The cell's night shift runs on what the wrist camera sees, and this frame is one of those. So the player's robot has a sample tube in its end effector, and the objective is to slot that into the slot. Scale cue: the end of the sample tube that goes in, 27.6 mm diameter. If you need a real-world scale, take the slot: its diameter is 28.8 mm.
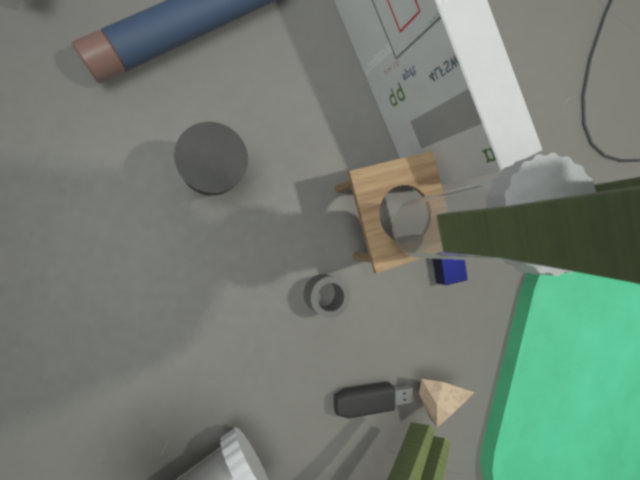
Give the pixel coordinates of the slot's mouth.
(405, 214)

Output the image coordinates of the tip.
(417, 228)

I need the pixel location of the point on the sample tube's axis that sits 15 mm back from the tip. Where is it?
(435, 226)

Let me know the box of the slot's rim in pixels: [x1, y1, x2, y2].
[379, 185, 431, 243]

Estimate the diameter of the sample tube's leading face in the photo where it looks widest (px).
52 px

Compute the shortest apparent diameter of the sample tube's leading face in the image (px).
47 px

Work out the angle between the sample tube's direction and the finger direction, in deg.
3 degrees

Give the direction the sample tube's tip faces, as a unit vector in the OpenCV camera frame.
[-0.25, 0.04, 0.97]

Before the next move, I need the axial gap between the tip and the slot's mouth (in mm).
8 mm

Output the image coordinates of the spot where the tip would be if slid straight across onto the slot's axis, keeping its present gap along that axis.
(414, 213)

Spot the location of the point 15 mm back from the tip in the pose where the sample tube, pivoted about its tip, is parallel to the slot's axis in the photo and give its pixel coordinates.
(436, 227)

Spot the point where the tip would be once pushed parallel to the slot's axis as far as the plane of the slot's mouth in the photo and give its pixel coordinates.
(408, 229)

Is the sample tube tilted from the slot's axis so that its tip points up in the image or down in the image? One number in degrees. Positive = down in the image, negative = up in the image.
2

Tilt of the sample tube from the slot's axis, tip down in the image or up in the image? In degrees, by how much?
Down, 2 degrees

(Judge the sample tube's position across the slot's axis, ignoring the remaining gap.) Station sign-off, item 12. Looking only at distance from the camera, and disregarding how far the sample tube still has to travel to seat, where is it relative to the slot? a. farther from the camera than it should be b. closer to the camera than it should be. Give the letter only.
a

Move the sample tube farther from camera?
No

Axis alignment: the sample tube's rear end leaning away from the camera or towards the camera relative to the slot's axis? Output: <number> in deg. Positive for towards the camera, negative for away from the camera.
2
